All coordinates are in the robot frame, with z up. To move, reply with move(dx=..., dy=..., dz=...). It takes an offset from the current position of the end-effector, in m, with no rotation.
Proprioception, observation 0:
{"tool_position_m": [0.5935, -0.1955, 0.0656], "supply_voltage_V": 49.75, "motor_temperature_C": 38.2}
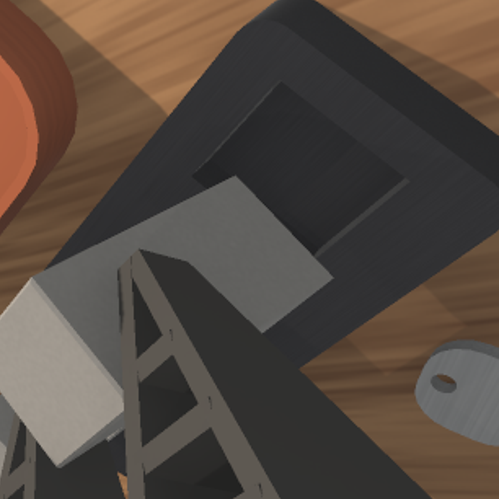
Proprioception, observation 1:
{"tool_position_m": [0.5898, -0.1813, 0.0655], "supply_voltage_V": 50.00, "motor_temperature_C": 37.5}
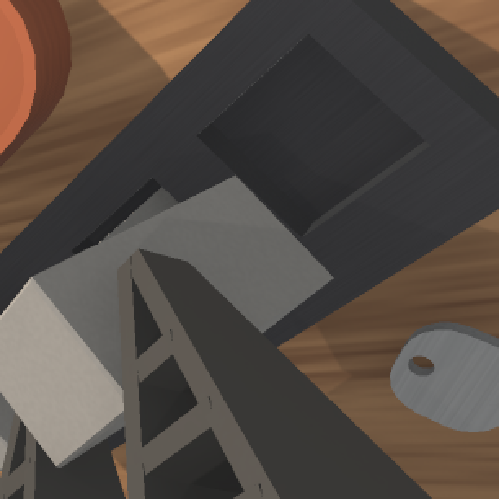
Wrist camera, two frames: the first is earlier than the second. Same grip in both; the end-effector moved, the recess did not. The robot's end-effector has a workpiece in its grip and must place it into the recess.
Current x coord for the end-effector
0.5898
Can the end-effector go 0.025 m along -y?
move(dx=0.0000, dy=-0.0250, dz=0.0000)
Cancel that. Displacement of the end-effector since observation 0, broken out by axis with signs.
[-0.0037, 0.0142, -0.0001]
